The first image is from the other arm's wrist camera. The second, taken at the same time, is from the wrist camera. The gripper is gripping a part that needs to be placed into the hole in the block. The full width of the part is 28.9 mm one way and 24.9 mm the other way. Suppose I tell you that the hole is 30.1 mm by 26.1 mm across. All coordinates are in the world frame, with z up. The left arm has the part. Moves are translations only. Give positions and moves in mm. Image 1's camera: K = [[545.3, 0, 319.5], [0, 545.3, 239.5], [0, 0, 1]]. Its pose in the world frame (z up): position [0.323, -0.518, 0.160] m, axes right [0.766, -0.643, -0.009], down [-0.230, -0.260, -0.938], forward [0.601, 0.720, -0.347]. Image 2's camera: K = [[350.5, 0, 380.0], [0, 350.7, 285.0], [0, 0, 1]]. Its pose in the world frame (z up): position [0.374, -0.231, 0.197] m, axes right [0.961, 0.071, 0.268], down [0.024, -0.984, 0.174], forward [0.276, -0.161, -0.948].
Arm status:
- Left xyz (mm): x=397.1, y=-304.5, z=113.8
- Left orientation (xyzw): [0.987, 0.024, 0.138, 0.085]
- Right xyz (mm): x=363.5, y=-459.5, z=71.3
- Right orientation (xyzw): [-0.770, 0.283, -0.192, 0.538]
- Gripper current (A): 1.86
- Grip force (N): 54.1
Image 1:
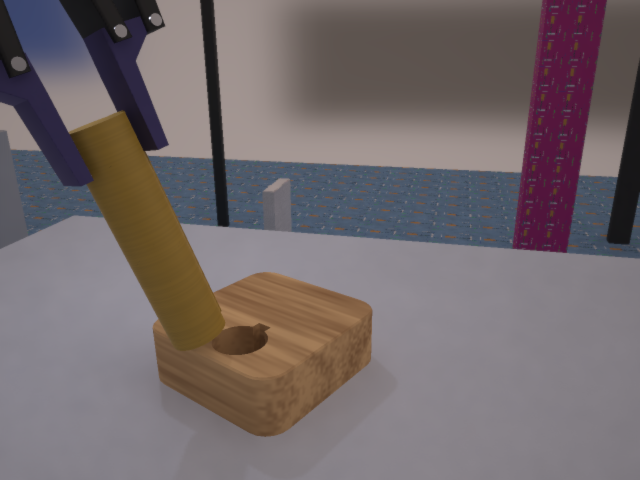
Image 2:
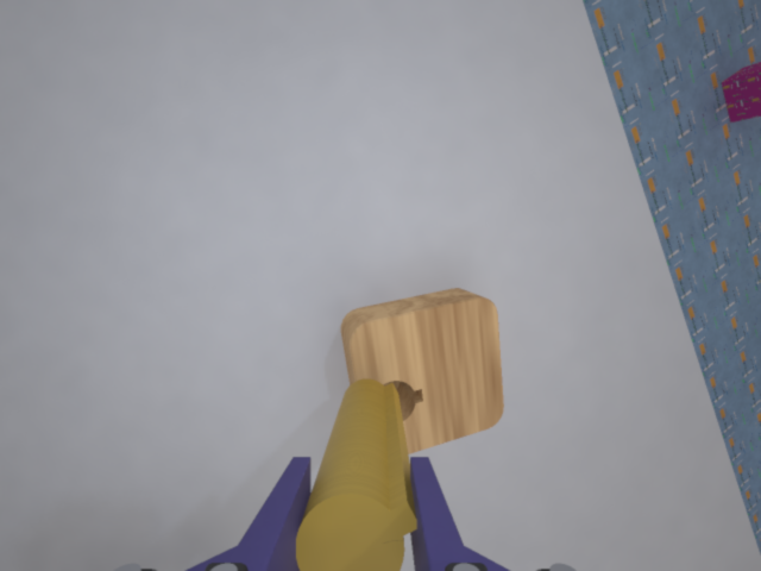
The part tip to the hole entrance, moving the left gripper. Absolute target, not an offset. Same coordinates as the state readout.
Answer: x=414.3, y=-309.9, z=106.1
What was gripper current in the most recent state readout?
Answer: 1.86 A
